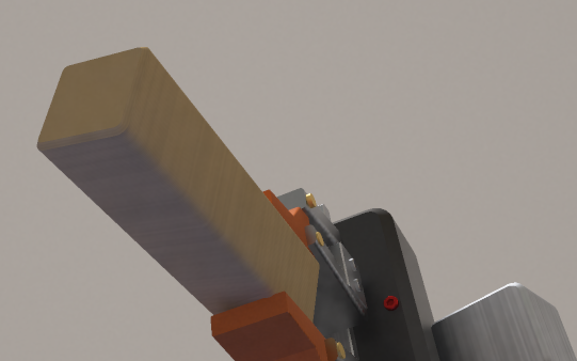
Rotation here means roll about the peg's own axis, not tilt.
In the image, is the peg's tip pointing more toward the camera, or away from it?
Toward

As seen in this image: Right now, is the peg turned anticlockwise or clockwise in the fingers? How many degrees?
Clockwise, 16 degrees

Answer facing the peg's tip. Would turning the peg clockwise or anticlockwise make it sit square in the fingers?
Anticlockwise
